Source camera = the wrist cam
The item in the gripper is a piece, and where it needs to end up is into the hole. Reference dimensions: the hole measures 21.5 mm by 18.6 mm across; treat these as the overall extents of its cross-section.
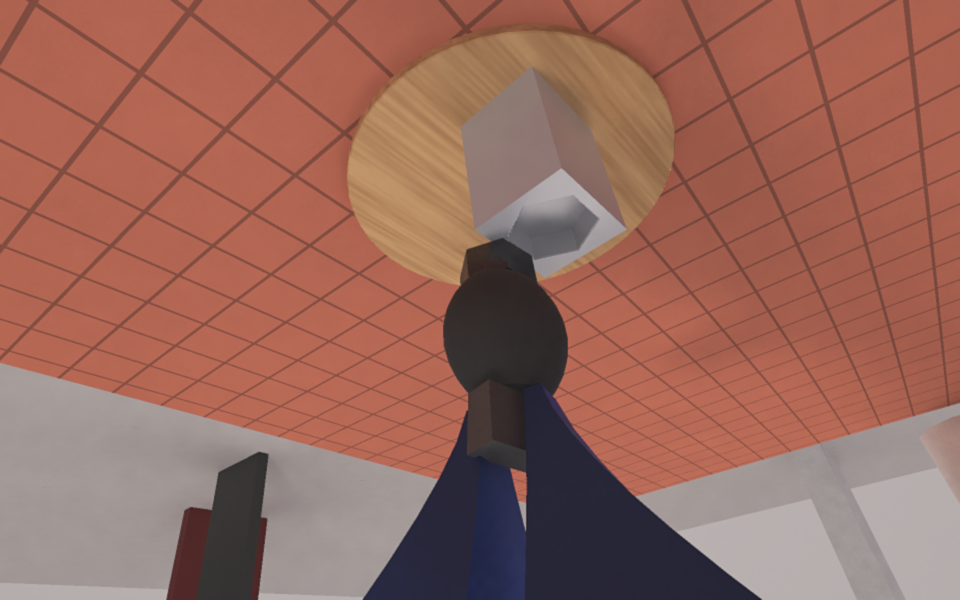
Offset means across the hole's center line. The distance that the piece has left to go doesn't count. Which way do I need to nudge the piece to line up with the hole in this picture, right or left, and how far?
Right, 15.0 mm
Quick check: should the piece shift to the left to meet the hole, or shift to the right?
It should shift to the right.
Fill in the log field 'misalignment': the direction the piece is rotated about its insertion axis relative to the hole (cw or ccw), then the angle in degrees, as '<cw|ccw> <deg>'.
ccw 7
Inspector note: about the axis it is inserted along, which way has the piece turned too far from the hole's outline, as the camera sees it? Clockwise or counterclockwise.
counterclockwise
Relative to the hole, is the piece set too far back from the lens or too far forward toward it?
Too far back from the lens, 6.9 mm.
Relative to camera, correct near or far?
Near
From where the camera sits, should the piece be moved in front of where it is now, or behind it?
in front
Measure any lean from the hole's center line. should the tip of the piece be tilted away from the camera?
no
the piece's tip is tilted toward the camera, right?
no
